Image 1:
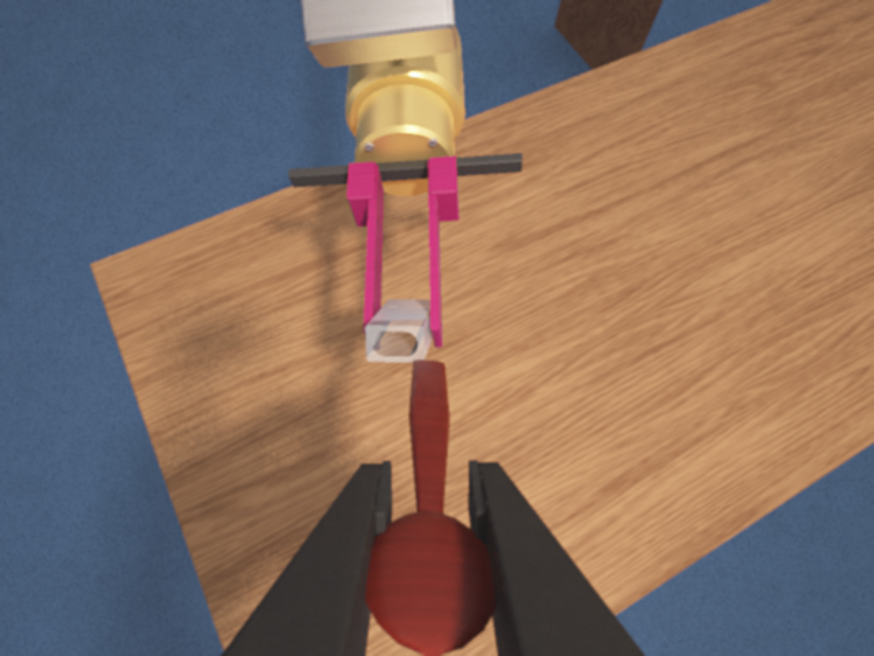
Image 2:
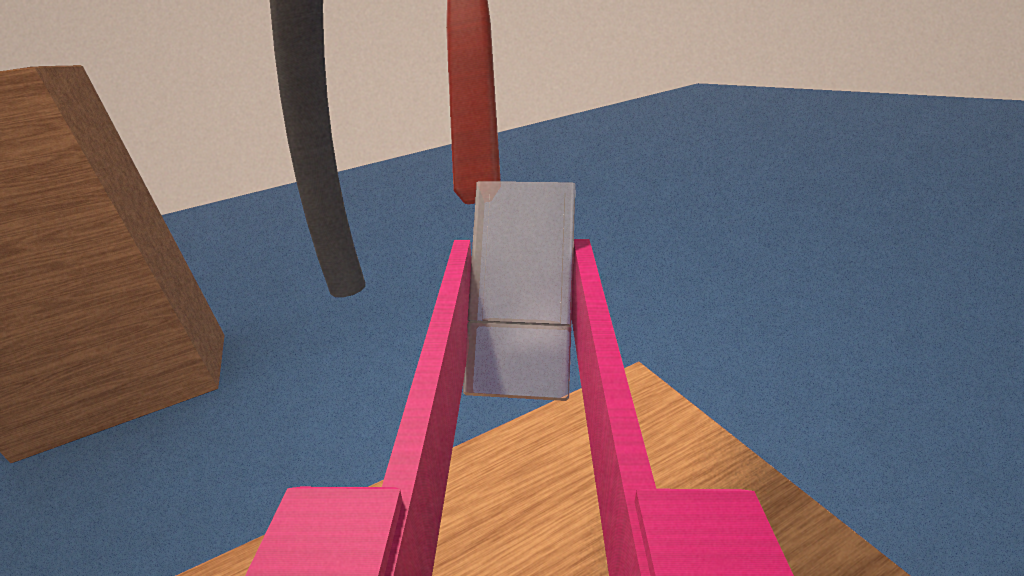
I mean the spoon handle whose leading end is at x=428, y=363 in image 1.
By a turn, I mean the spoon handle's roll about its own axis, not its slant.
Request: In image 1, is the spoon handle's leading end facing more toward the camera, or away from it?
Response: away
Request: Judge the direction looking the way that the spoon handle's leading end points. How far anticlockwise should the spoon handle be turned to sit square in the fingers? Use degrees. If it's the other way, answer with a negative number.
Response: 6
